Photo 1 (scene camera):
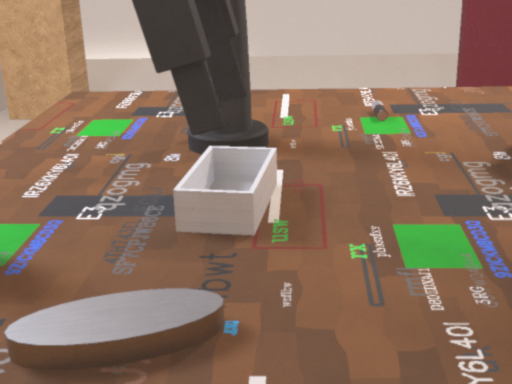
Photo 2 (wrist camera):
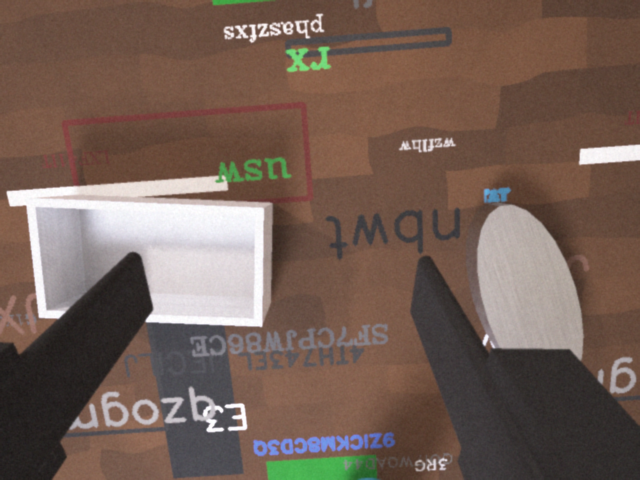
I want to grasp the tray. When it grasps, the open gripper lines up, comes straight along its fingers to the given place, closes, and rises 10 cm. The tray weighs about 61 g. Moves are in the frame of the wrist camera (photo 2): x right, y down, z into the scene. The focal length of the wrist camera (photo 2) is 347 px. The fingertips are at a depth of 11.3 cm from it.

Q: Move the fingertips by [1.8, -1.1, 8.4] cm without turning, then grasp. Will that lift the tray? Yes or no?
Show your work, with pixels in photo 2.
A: Open fingertips: [254, 244] and [405, 246]
Their height above the table: 1.6 cm
Way in: clear.
The fingers overlap it by 2.3 cm from their tips.
Width at the pads: 0.4 cm
Once gripped, the pads press on it head-on.
Weight: about 61 g
Center of mass: [166, 254]
The pads can hold that.
Answer: Yes

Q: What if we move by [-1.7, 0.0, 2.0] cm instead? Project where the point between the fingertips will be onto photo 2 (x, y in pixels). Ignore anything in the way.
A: [242, 277]

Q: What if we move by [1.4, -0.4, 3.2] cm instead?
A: [323, 263]

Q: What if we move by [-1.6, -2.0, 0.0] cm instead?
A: [233, 222]

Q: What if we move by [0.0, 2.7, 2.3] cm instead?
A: [287, 345]

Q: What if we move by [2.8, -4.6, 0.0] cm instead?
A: [367, 143]

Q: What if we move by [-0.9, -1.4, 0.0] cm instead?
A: [253, 239]

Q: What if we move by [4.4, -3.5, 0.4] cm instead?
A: [413, 179]

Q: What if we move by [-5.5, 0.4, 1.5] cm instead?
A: [138, 289]
